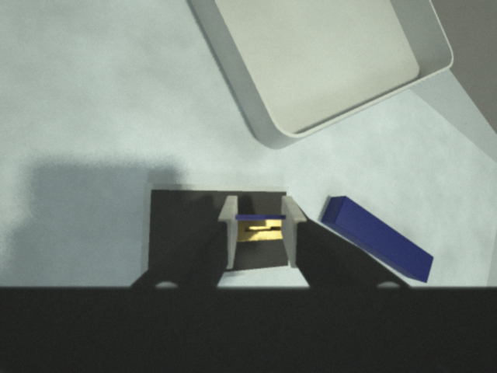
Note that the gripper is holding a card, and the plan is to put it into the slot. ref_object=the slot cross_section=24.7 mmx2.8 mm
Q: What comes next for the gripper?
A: Swing the card's tail end 19° further from the camera, pivoting on its leading end. Shift the card 6 mm toward the bottom of the picture and 7 mm further from the camera. Then guide it straight in.
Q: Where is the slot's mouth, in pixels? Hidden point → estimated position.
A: [263, 229]
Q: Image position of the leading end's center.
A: [258, 218]
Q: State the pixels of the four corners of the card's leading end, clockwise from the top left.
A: [239, 216], [278, 216], [278, 220], [239, 220]
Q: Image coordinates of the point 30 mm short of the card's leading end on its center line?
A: [260, 217]
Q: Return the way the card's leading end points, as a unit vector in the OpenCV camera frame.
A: [0.00, 0.18, 0.98]
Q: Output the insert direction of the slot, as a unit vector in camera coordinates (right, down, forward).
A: [-0.32, 0.11, 0.94]
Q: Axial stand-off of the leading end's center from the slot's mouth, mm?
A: 8 mm
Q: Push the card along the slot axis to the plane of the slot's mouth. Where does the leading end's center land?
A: [254, 218]
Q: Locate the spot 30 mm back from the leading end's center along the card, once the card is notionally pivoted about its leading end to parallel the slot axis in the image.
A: [280, 220]
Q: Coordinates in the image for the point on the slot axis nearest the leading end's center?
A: [267, 230]
